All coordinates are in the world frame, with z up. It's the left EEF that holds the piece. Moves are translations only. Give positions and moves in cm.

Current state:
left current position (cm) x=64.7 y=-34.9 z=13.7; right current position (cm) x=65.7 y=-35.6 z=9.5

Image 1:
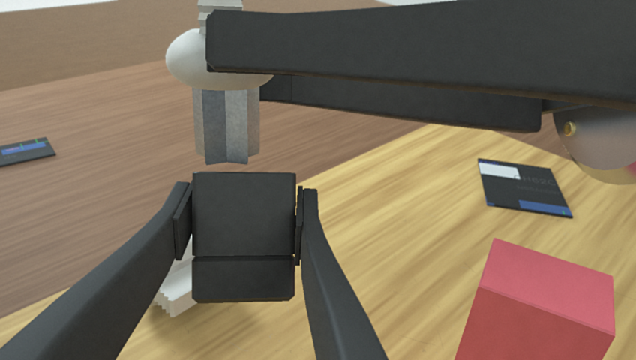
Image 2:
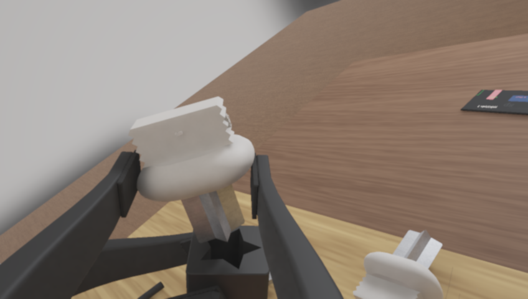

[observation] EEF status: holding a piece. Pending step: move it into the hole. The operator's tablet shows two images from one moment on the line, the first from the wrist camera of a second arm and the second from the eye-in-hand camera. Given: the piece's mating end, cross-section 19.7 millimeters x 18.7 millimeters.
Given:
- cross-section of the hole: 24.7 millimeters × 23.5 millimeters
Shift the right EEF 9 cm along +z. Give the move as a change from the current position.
x=0.0 y=0.0 z=9.0
